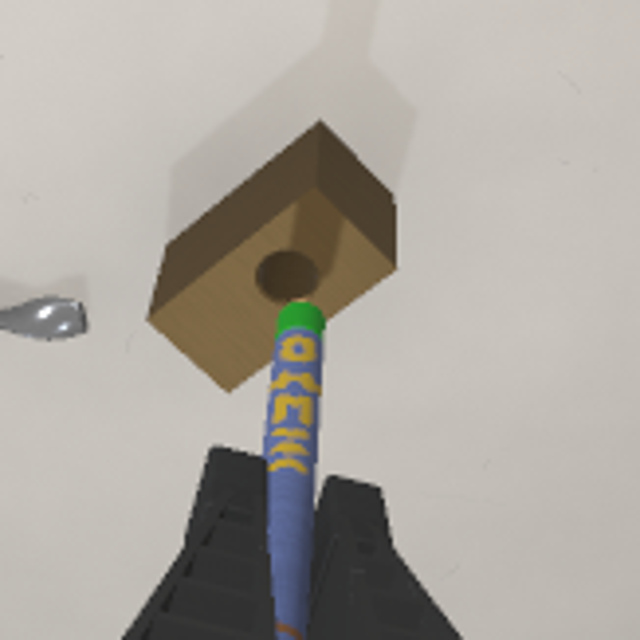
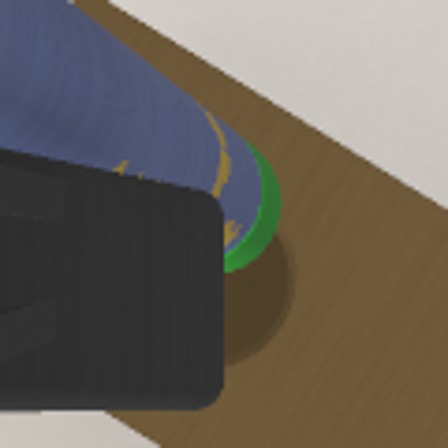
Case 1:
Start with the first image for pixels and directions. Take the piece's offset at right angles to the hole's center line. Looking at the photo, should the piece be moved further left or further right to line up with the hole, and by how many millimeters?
Further left, 3.5 mm

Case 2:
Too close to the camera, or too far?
Too far.

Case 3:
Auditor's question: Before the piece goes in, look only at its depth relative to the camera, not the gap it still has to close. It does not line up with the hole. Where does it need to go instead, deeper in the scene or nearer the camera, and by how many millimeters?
Nearer the camera, 3.0 mm

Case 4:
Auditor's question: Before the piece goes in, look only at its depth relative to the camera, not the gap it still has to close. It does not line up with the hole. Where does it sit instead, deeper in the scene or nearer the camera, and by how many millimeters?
Deeper in the scene, 3.0 mm
